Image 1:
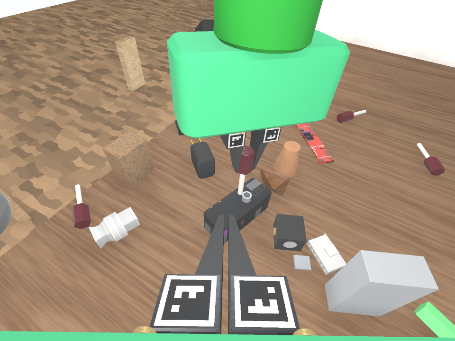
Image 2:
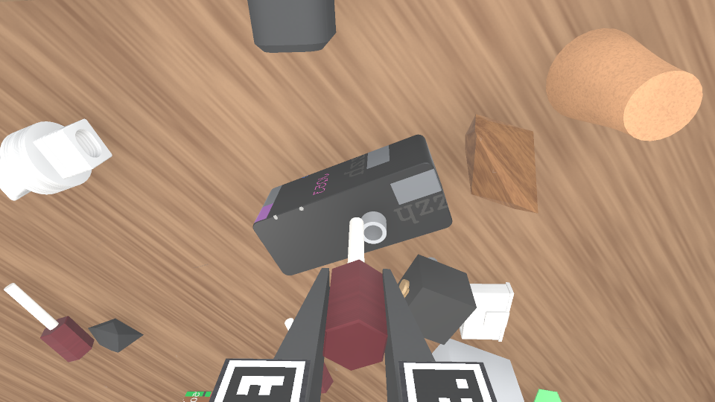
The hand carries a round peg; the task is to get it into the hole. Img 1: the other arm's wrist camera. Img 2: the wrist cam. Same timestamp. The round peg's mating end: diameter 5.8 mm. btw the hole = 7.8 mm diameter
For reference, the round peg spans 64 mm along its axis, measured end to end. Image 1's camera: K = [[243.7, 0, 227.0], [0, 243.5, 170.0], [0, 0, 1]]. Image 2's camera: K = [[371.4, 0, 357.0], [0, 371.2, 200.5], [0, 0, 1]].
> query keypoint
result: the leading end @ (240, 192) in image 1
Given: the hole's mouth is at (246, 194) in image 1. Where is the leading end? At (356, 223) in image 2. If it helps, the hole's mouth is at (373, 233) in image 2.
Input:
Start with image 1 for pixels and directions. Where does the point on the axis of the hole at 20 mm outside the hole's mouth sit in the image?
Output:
(248, 184)
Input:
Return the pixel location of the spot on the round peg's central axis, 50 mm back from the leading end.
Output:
(244, 160)
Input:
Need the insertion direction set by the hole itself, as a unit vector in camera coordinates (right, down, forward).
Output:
[-0.04, 0.67, 0.74]
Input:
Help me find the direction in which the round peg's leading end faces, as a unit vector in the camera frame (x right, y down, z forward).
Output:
[-0.06, 0.73, 0.68]
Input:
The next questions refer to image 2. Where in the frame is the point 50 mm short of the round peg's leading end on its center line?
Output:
(355, 309)
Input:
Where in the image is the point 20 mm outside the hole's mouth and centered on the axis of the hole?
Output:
(372, 264)
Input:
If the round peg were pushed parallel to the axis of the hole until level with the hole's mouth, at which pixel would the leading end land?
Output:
(356, 222)
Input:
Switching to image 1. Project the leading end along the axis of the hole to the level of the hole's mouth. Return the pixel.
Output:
(240, 193)
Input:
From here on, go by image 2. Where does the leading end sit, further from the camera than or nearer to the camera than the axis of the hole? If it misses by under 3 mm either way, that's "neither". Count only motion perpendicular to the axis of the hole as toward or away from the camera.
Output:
Nearer
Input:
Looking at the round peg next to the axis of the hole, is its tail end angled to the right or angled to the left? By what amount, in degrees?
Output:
Right, 2 degrees
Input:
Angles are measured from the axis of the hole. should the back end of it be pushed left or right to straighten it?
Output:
left
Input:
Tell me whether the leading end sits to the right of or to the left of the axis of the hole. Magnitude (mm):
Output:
Left, 7.1 mm
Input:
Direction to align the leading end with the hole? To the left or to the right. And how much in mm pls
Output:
Right, 7.1 mm
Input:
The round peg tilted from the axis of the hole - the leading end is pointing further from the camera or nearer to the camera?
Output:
Further
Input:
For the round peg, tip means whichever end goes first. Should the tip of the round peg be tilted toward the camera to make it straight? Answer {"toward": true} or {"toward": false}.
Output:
{"toward": true}
